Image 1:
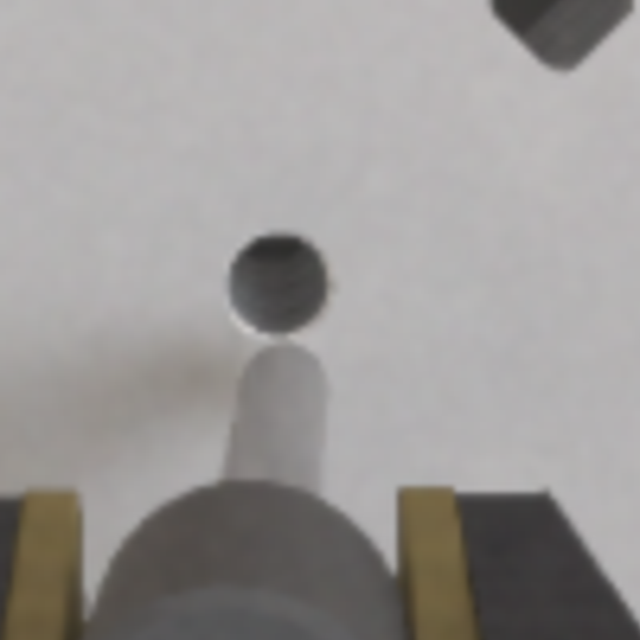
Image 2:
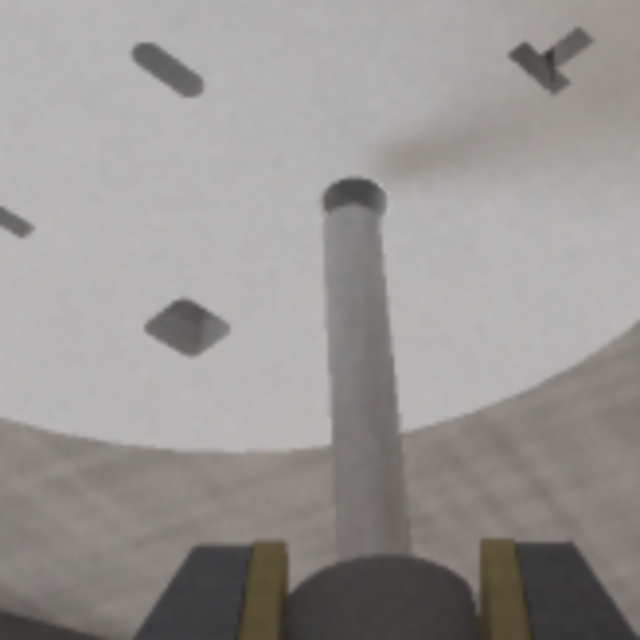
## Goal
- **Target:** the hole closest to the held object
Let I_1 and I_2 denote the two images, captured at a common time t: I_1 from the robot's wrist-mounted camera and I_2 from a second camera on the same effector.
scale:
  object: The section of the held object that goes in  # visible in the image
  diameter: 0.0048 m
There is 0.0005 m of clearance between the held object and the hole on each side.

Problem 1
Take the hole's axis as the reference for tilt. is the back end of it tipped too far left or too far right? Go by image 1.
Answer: left
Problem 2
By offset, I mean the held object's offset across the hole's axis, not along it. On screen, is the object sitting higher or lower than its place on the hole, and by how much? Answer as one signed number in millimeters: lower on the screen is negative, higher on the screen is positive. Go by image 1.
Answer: -3.9 mm
